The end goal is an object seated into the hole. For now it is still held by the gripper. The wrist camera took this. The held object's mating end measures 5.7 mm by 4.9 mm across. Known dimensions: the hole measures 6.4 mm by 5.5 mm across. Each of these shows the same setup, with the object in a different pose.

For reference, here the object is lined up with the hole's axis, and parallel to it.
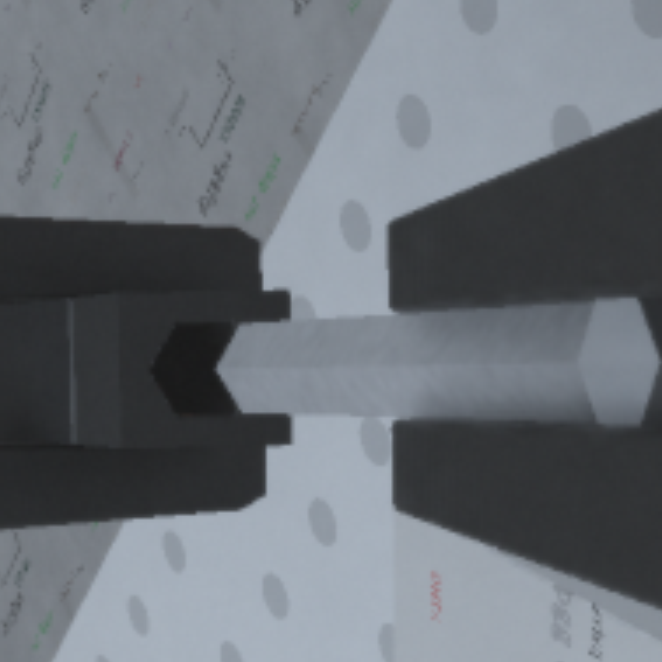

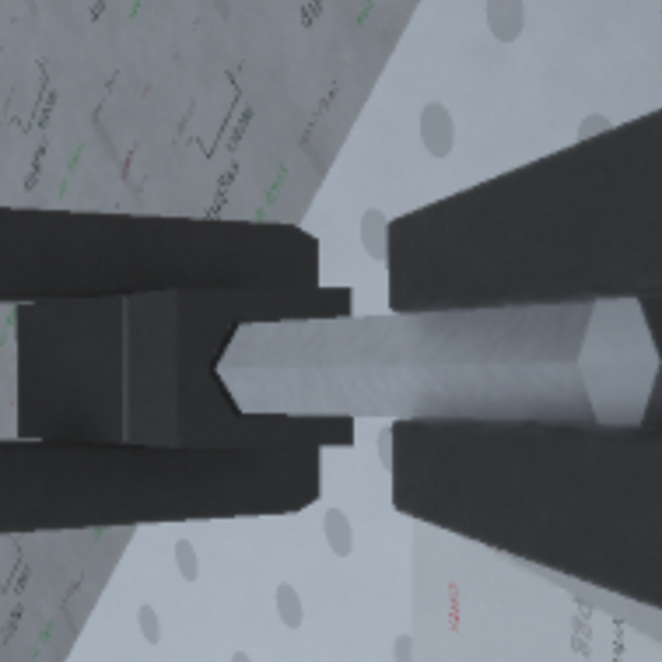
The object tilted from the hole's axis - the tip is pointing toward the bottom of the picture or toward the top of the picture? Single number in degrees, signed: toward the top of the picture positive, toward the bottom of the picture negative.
0
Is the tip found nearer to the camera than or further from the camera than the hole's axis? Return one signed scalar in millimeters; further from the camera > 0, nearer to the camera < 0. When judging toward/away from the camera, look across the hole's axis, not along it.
-2.3
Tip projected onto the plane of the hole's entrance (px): x=225, y=368

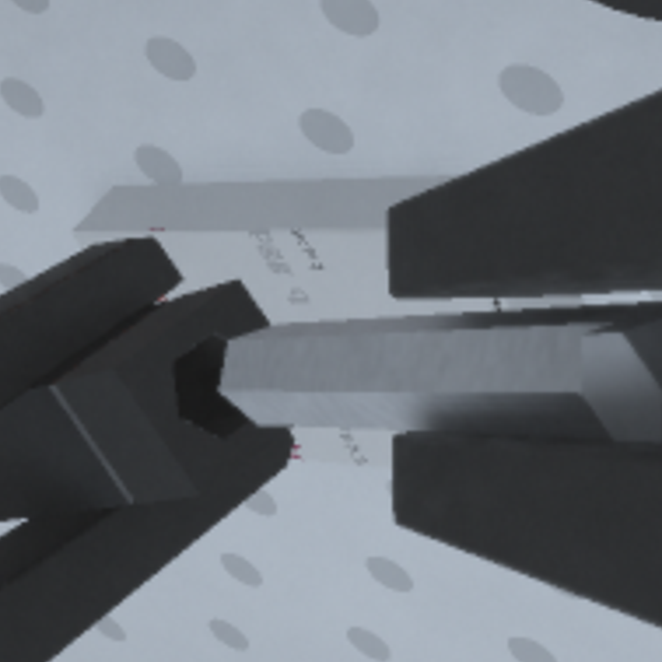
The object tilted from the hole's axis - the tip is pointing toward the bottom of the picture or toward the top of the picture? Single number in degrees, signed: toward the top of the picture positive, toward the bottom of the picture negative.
5
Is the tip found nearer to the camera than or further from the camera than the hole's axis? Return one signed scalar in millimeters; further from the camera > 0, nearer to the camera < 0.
-3.9
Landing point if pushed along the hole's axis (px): x=159, y=397

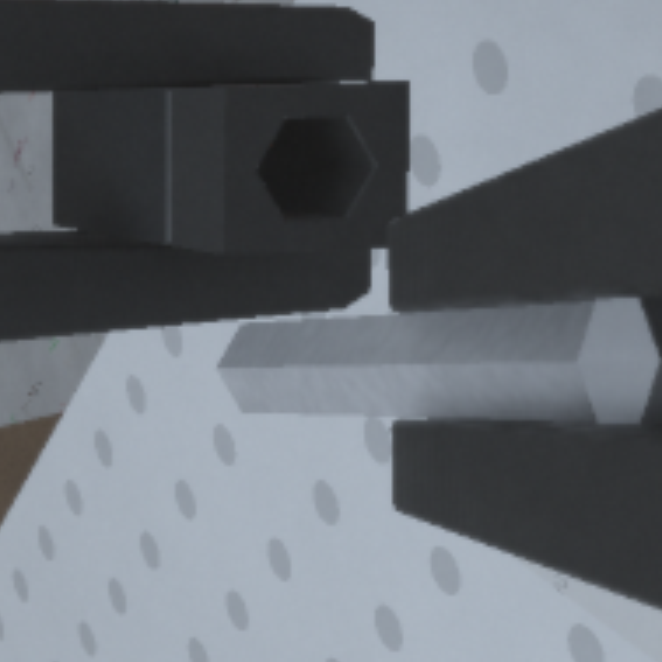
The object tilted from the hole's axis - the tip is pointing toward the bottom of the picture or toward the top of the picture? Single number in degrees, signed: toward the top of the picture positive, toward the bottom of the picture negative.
-7
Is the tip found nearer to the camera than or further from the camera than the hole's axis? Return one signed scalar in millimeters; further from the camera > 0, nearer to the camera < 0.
-0.6
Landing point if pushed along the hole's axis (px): x=261, y=367

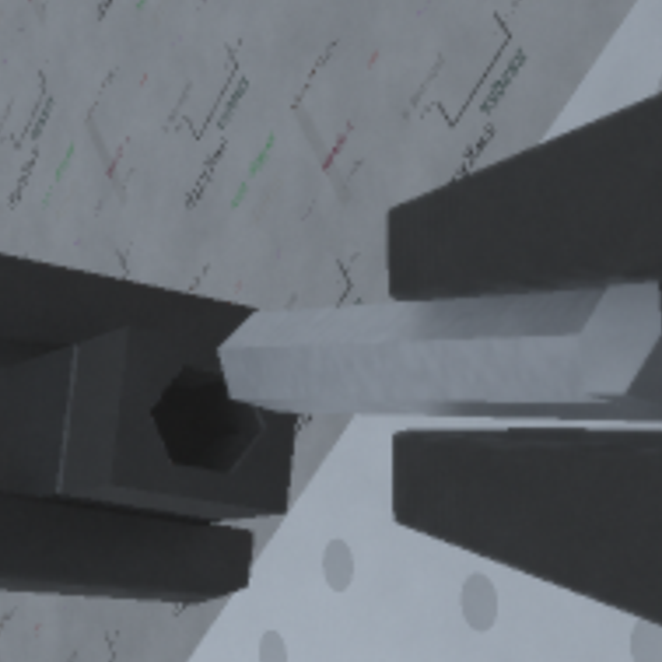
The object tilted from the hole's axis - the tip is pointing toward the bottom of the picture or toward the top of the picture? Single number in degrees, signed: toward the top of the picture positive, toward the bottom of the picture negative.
6
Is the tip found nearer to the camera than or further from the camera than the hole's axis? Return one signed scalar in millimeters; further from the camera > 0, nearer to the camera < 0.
2.6
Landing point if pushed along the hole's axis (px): x=240, y=368

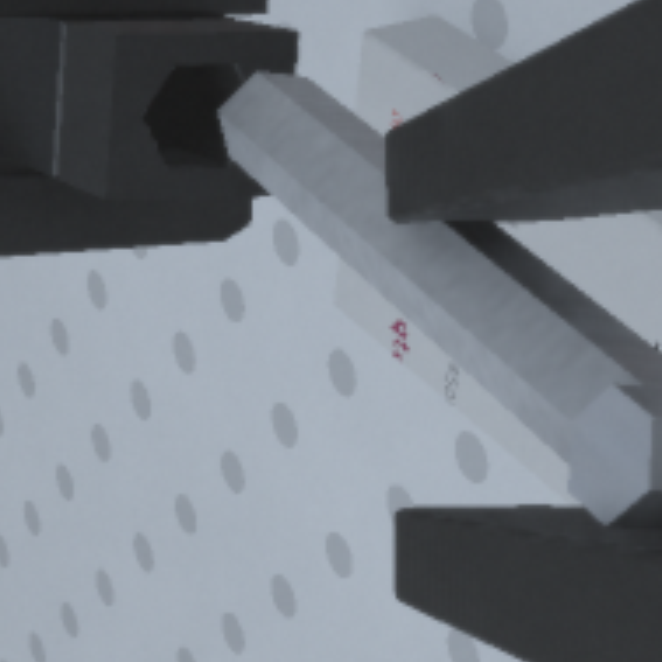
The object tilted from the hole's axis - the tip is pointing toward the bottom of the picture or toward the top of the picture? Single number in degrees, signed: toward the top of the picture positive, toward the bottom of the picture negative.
13
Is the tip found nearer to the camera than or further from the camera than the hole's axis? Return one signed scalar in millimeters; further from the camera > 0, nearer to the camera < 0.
2.5
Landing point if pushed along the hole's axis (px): x=251, y=110

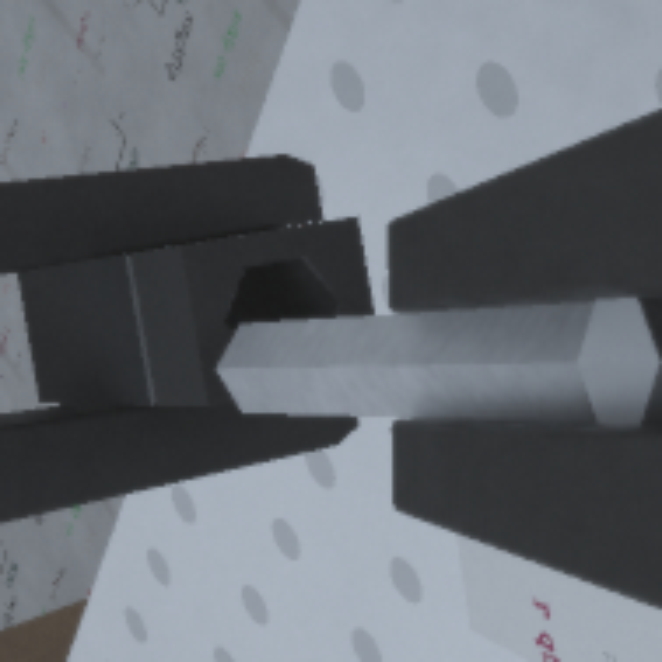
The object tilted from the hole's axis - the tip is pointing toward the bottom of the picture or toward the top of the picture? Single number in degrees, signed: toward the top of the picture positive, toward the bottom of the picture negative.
0
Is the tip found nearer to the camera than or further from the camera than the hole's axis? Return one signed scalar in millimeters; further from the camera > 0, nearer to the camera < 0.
-2.0
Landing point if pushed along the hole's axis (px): x=251, y=368

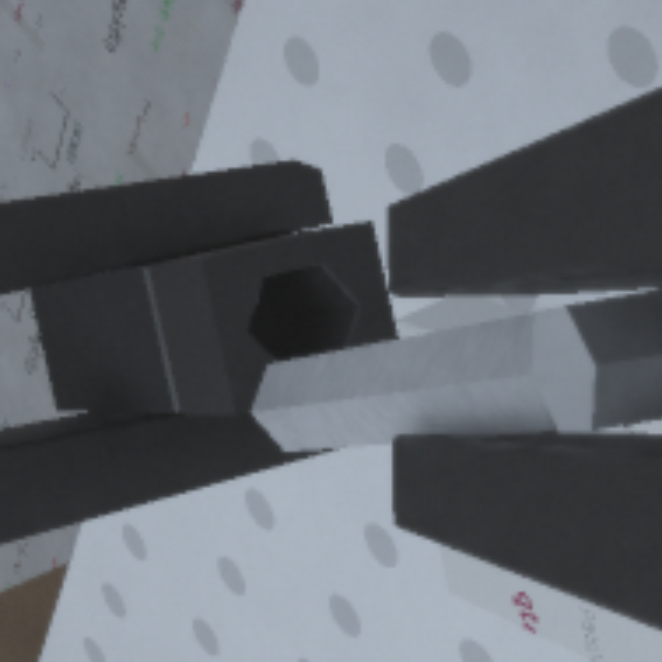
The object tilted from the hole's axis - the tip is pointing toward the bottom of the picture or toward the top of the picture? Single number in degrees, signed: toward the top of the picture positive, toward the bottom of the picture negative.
-3
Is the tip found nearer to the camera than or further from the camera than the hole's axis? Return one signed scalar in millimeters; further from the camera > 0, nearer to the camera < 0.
-2.2
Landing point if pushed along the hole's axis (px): x=268, y=403
